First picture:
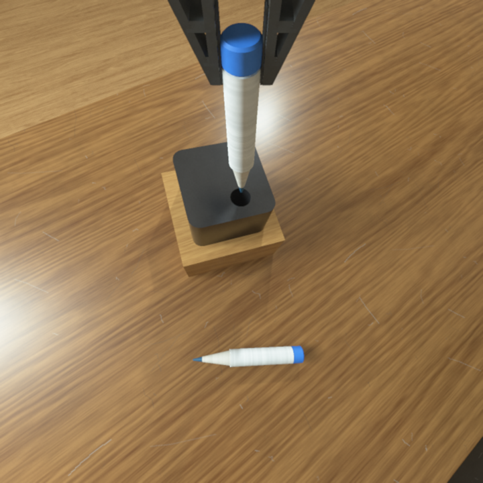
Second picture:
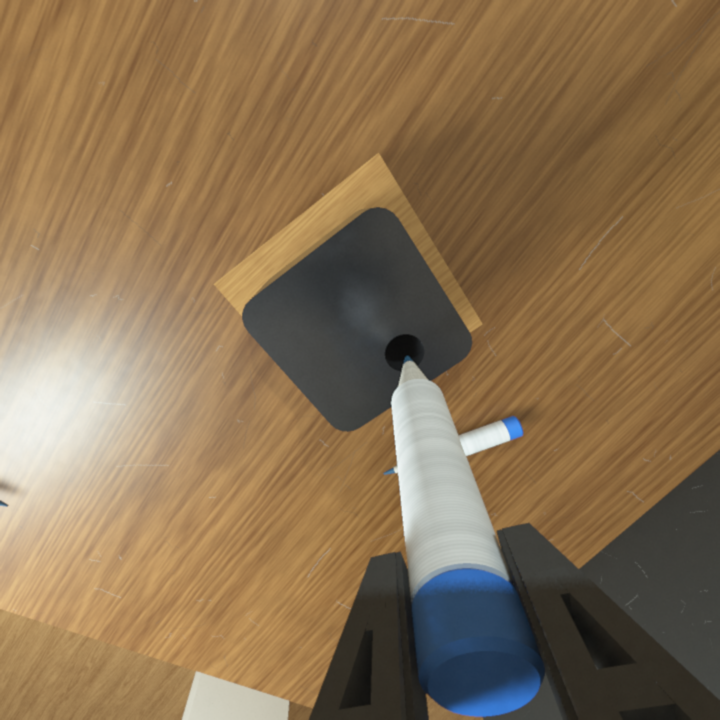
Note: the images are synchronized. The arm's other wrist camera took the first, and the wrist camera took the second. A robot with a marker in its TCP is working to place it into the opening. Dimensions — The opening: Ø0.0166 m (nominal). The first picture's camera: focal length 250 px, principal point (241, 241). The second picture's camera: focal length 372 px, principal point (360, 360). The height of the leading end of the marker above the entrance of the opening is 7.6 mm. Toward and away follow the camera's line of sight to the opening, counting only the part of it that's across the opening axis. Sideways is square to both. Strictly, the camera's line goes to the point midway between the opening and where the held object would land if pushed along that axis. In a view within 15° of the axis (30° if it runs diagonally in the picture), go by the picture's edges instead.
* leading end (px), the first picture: (241, 191)
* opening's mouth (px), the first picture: (240, 197)
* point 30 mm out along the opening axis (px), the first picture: (244, 176)
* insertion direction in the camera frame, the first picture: [-0.10, 0.32, 0.94]
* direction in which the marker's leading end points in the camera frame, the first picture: [0.00, 0.34, 0.94]
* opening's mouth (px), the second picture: (404, 353)
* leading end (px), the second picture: (407, 358)
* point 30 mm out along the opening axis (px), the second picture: (420, 384)
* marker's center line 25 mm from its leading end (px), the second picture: (413, 386)
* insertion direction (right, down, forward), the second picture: [-0.07, -0.37, 0.93]
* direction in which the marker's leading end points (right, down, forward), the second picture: [0.03, -0.38, 0.92]
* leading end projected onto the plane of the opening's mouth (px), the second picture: (403, 351)
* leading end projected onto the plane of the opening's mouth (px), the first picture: (240, 196)
